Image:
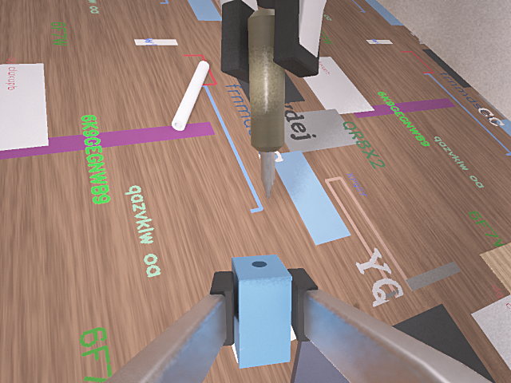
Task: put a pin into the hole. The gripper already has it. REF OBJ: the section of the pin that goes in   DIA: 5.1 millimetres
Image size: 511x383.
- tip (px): (268, 198)
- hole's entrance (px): (259, 264)
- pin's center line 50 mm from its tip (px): (266, 47)
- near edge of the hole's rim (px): (259, 267)
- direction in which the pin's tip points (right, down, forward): [0.02, 0.95, 0.30]
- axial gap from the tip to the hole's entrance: 25.2 mm
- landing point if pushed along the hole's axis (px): (267, 264)
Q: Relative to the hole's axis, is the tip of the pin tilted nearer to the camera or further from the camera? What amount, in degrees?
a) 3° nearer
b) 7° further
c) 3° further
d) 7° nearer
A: b
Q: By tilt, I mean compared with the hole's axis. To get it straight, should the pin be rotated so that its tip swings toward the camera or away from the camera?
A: Toward the camera
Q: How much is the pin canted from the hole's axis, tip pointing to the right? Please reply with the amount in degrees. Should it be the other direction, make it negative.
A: 1
